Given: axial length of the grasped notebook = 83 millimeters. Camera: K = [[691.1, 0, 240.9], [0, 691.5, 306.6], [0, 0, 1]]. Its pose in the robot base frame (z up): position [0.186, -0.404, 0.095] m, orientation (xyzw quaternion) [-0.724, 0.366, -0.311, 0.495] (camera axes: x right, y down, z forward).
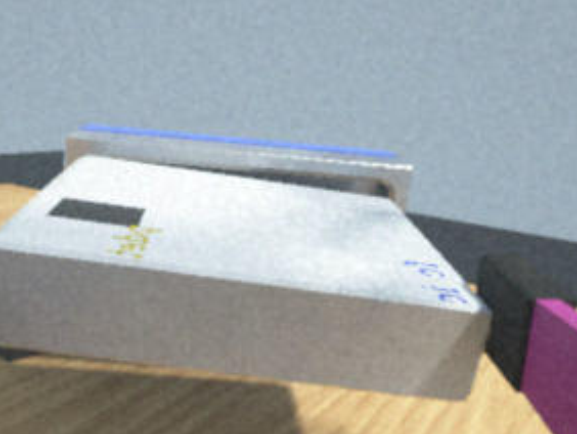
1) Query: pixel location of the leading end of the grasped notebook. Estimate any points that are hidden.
[235, 210]
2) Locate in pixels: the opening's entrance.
[235, 207]
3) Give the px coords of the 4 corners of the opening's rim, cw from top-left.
[82, 156], [392, 184], [380, 254], [80, 229]
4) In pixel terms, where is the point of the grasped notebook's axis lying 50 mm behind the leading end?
[236, 267]
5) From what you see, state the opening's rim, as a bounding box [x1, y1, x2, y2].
[80, 156, 392, 254]
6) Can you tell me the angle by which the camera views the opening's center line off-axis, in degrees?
10 deg
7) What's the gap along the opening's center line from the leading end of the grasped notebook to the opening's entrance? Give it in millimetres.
Can't tell exactly from nearly end-on: probably 0 to 22 mm. A side view would settle it.
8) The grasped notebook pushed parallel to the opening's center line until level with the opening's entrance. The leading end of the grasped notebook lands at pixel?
[235, 204]
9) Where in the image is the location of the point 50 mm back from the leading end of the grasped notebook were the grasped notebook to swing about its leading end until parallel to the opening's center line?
[235, 253]
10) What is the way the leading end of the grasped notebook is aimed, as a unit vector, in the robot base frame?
[0.83, 0.55, 0.06]
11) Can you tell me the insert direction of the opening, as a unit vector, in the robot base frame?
[0.84, 0.55, 0.00]
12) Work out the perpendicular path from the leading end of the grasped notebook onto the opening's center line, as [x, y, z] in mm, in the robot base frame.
[0.0, 0.0, -0.6]
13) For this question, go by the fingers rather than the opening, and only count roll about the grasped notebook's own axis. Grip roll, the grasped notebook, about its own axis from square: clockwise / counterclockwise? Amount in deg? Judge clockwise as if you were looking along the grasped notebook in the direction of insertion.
Clockwise, 8 deg
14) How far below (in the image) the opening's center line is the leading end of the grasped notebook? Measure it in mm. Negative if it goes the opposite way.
-0.6
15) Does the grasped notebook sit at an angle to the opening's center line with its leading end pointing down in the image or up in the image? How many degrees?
Up, 3 deg
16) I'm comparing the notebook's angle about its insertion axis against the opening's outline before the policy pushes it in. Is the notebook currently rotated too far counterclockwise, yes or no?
No.
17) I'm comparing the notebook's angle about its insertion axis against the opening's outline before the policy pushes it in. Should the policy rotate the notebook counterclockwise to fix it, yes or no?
Yes.
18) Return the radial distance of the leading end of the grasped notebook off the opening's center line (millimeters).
0.6 mm
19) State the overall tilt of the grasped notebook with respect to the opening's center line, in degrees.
3 deg
